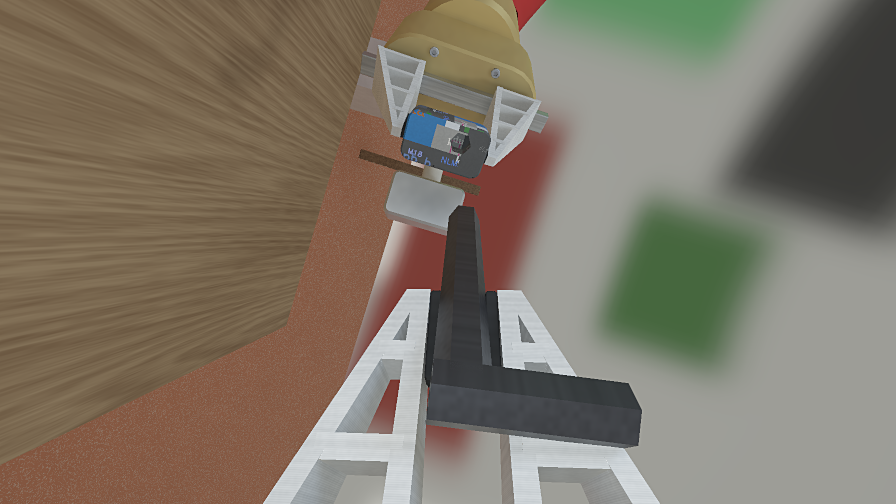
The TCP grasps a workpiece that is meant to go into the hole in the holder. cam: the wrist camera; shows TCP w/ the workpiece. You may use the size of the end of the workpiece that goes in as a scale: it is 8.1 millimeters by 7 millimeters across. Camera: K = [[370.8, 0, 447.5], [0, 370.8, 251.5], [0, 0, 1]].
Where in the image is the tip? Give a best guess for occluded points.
[464, 218]
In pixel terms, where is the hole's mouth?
[460, 143]
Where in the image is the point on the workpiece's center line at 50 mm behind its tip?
[462, 347]
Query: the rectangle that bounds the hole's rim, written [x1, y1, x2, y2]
[450, 133, 470, 154]
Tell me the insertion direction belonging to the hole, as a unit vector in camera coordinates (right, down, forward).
[0.02, -0.46, 0.89]
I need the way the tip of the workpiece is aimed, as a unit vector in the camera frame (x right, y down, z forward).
[0.04, -0.46, 0.89]
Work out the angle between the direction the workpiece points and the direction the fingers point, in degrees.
25.0°
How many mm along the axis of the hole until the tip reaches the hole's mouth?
Unclear when looking along the axis: probably 62 to 79 mm. A side view would settle it.
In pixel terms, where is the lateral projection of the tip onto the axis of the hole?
[464, 196]
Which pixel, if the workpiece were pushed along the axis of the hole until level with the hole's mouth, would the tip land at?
[460, 158]
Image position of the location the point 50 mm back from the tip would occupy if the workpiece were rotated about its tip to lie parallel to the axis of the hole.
[472, 350]
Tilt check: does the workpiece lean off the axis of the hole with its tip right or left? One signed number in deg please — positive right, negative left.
+1.6
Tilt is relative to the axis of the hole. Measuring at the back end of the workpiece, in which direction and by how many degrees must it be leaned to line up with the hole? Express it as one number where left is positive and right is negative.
-1.6°
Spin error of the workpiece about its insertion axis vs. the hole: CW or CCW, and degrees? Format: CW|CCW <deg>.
CCW 9.8
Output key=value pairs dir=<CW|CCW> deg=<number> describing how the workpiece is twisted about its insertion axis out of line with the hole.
dir=CCW deg=9.8
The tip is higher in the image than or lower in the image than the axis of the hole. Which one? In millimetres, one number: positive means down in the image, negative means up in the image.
+6.1
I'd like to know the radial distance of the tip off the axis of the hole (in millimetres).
6.1 mm
